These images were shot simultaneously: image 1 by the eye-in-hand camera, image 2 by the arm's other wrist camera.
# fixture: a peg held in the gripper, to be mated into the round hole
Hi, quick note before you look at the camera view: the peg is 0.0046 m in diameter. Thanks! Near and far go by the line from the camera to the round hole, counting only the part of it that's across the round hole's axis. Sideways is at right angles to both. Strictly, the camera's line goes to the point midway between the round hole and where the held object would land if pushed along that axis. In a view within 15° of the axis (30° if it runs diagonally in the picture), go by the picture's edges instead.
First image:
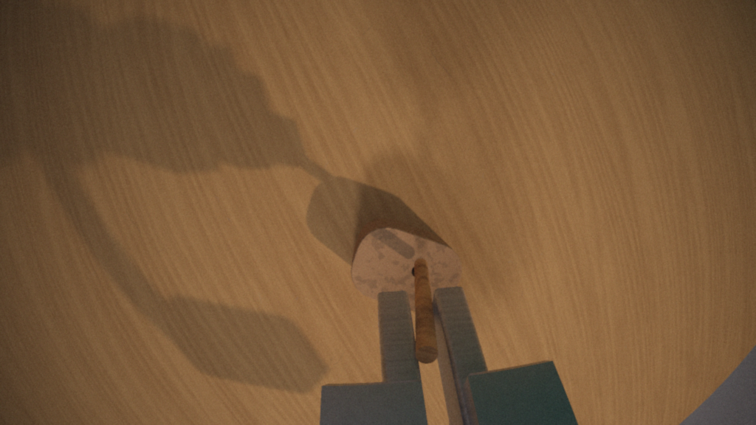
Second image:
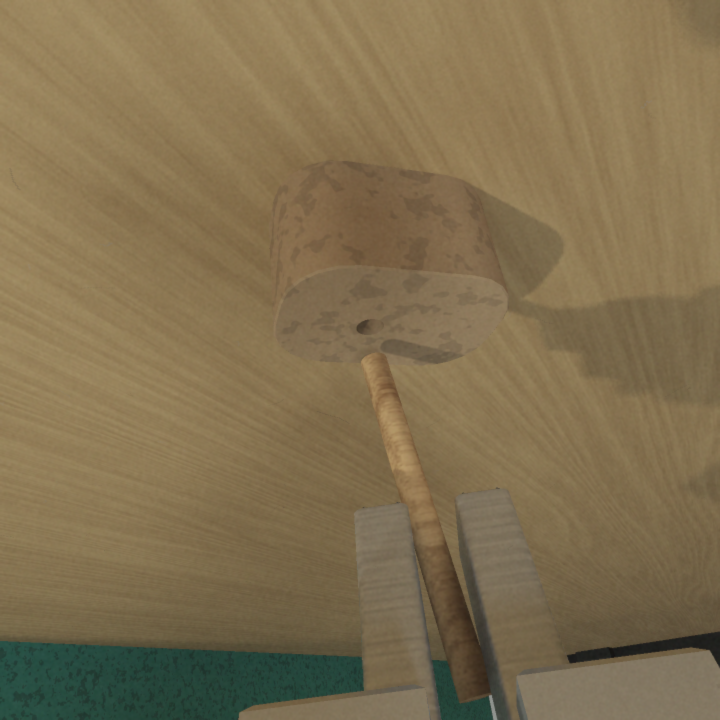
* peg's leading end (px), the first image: x=420, y=264
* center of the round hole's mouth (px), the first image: x=418, y=271
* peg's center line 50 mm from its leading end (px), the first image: x=426, y=348
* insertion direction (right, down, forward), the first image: [-0.04, -0.13, 0.99]
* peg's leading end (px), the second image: x=373, y=360
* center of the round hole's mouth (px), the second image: x=370, y=327
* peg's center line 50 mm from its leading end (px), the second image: x=470, y=675
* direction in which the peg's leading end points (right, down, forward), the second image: [-0.23, -0.78, 0.58]
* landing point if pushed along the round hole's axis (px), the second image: x=370, y=339
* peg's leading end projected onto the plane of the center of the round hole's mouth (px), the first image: x=418, y=261

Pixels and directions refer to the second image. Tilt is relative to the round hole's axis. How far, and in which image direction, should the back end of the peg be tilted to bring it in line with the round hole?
7° to the left

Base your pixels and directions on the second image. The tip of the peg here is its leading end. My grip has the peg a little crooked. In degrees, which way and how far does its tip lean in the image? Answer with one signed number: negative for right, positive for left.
7°

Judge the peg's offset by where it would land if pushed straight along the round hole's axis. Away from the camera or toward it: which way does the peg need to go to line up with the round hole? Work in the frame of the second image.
toward

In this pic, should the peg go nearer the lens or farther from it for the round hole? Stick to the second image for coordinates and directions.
Nearer

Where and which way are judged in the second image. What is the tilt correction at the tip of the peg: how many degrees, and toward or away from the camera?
5° toward the camera

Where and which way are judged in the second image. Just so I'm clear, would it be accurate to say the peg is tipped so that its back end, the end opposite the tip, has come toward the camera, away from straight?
Yes

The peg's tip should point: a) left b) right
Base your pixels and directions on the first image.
a

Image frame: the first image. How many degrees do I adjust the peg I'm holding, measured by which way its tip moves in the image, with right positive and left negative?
-9°
